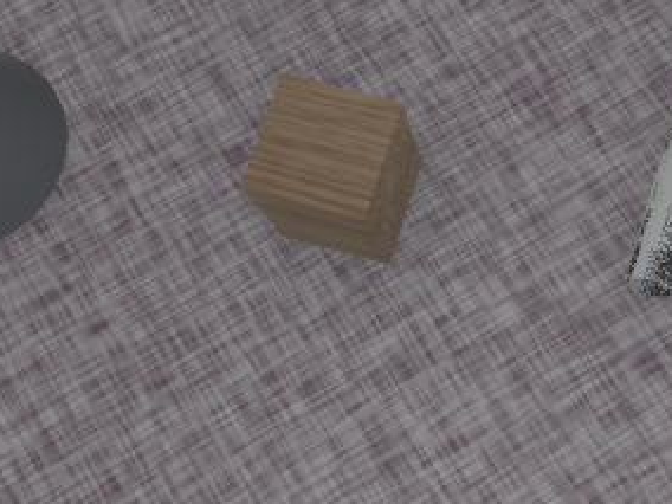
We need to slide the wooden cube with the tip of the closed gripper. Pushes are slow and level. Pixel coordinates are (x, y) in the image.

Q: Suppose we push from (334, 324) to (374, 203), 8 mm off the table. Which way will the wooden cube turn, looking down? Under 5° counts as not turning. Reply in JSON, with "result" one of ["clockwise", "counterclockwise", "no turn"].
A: {"result": "counterclockwise"}

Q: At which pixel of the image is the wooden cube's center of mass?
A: (338, 174)
